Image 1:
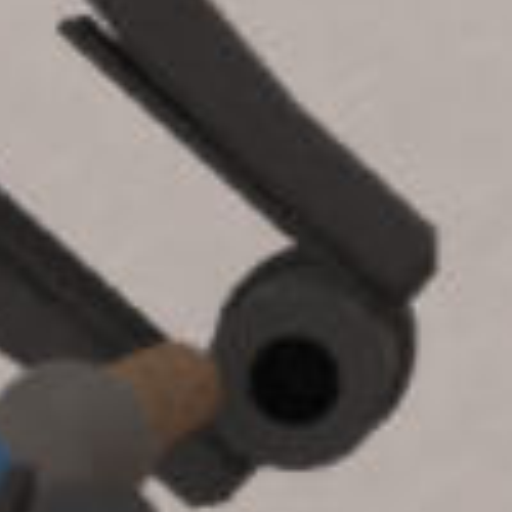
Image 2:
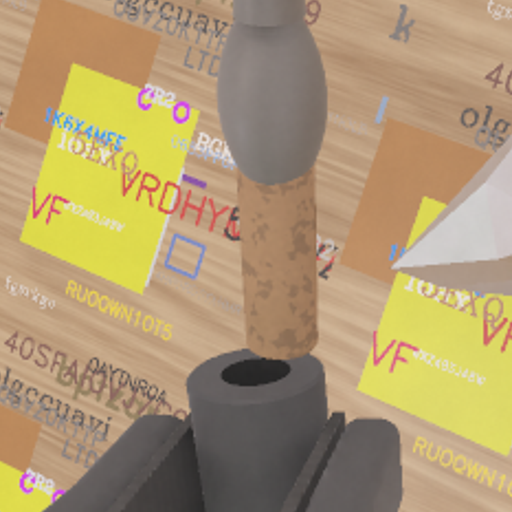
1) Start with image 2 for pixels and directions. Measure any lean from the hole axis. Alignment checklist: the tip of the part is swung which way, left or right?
left
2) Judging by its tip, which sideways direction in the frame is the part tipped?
Left
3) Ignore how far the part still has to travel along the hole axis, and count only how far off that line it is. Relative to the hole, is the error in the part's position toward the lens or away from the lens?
Toward the lens
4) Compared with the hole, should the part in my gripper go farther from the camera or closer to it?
It should go farther from the camera.
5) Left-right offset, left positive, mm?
-3.1 mm
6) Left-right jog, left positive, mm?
3.1 mm
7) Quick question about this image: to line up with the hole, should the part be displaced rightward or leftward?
It should be displaced leftward.
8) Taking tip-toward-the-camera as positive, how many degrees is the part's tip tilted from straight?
-7.4 degrees
